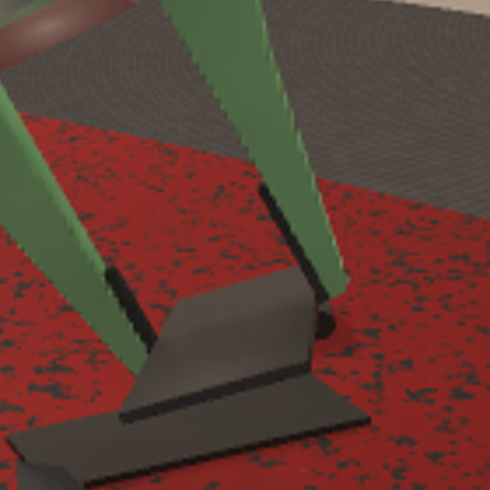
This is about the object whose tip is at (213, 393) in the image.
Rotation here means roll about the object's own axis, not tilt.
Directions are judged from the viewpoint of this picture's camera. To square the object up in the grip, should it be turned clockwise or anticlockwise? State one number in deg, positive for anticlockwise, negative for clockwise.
12
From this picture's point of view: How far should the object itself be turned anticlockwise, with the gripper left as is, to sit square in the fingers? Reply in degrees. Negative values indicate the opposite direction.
12
